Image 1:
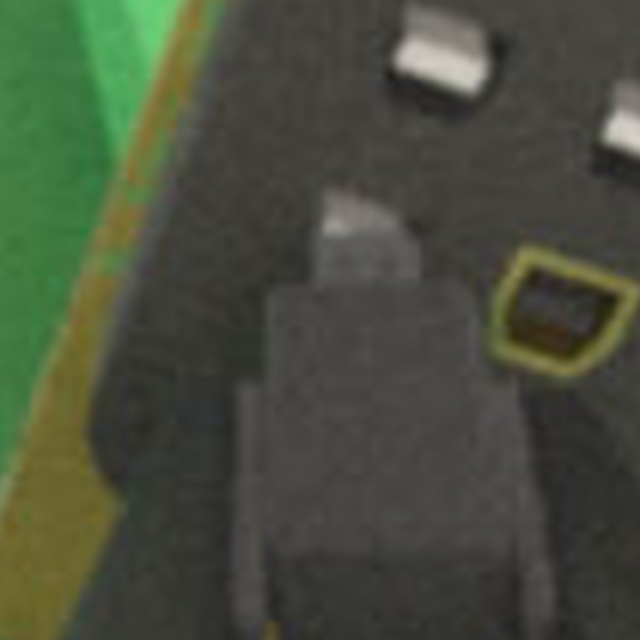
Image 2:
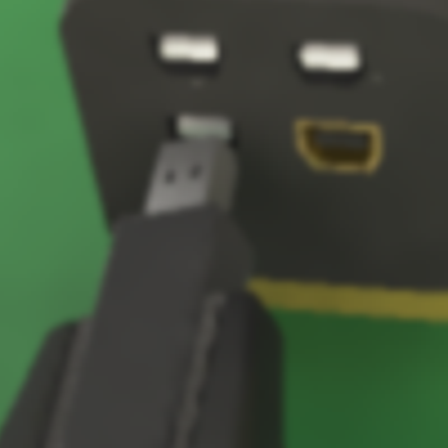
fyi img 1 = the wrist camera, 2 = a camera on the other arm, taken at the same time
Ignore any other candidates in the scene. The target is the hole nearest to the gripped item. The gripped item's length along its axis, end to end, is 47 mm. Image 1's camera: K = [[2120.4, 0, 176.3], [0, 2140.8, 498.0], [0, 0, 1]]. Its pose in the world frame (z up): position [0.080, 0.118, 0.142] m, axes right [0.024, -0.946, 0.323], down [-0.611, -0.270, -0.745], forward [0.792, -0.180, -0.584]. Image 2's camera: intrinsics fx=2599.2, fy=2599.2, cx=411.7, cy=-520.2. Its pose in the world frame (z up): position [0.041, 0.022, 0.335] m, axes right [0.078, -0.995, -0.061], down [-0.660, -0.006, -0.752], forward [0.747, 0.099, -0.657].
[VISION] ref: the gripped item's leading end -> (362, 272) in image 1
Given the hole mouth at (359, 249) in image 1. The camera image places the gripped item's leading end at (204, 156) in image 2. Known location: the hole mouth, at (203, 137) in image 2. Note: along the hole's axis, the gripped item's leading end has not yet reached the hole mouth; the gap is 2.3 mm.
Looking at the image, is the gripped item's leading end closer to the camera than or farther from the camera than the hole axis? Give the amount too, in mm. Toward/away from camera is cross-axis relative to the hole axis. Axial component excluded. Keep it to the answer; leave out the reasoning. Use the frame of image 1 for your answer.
0.7 mm farther

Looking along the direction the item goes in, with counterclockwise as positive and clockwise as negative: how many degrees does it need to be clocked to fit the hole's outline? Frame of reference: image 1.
-21.2°

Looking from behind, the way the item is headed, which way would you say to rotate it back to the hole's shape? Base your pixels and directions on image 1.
Clockwise.

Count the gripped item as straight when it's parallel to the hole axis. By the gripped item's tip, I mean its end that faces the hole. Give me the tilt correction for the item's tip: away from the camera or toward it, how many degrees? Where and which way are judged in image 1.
Toward the camera, 4.1°

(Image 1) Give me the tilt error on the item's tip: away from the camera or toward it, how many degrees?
Away from the camera, 4.1°

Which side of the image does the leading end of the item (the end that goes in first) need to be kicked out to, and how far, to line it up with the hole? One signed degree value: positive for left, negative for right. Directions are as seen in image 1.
-1.9°

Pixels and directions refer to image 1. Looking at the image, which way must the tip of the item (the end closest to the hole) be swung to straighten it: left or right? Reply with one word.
right
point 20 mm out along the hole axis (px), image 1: (360, 390)
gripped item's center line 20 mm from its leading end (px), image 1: (373, 400)
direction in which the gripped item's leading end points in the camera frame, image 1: [0.04, -0.54, 0.84]
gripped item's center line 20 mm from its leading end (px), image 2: (173, 292)
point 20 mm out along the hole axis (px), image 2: (172, 279)
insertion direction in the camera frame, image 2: [0.12, -0.66, 0.74]
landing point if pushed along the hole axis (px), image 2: (208, 140)
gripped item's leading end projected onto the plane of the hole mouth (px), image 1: (362, 257)
